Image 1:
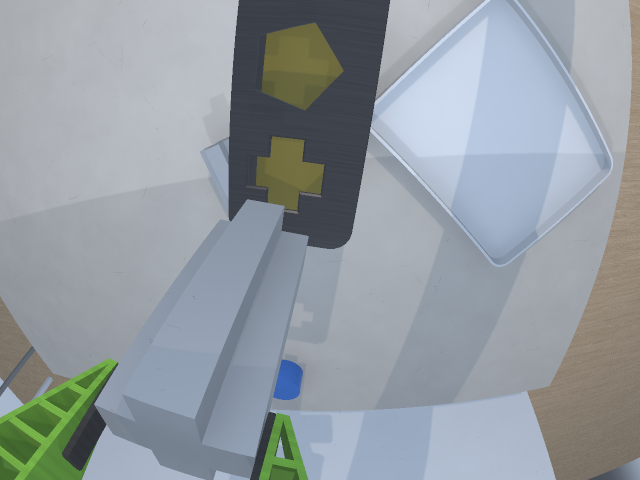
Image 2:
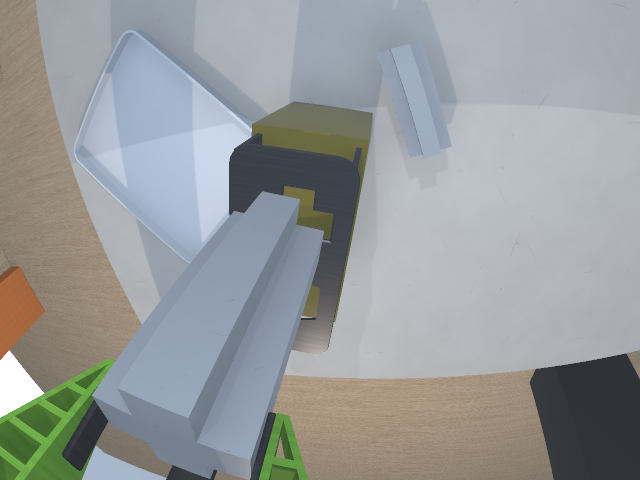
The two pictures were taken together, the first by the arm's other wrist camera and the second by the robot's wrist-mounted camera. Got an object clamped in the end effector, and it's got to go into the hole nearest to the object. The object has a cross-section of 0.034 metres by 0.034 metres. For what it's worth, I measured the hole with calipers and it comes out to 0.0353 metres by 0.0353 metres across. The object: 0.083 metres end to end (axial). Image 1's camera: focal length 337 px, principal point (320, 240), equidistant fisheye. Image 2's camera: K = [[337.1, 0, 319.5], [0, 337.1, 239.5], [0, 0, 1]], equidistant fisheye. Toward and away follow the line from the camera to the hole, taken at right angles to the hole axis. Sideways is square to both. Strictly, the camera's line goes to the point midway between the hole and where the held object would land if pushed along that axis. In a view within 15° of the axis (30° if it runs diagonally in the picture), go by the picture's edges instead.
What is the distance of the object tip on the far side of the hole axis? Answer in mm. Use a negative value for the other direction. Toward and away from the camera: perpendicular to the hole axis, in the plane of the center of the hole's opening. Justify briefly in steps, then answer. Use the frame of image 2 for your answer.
Image 2: leading end at (276, 236), hole at (295, 222)
Image 1: leading end at (262, 243), hole at (284, 175)
Let g be the gap along the axis, d the offset away from image 2's camera, and s the offset to the right in image 2
s ≈ -4.5 mm
In image 2 it looks 8.0 mm out along the axis: 0.51 g + 0.86 d + 0.02 s = 8.0
In image 1 it looks 26.2 mm out along the axis: 0.37 g - 0.93 d + 0.07 s = 26.2
Solving: g = 38.3 mm, d = -13.3 mm
Answer: -13.3
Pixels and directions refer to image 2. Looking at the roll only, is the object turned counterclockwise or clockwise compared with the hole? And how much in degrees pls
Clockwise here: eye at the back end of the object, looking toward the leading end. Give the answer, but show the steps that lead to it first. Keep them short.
Across its leading end, its midline runs from (233, 226) to (321, 246)
Matched to the hole, that would run from (233, 228) to (321, 245)
So it's rolled about 3° clockwise
Answer: 3° clockwise
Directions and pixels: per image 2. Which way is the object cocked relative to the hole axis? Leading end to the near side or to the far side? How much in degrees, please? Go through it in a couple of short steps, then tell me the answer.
Leading end at (276, 236)
50 mm back along its center line: (224, 333)
If it were straight, that would be at (224, 333)
The difference has a component of 0.0 px to the far side
At about 2.31 px/mm, that's 0.0 / 2.31 = 0.0 mm
Its back end leans asin(0.0 / 50) = 0° that way
Answer: 0°
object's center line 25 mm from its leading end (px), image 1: (243, 282)
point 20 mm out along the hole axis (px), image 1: (275, 191)
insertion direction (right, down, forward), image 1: [0.09, -0.49, 0.87]
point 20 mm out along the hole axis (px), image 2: (285, 242)
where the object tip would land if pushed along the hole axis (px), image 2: (299, 196)
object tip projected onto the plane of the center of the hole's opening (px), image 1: (281, 203)
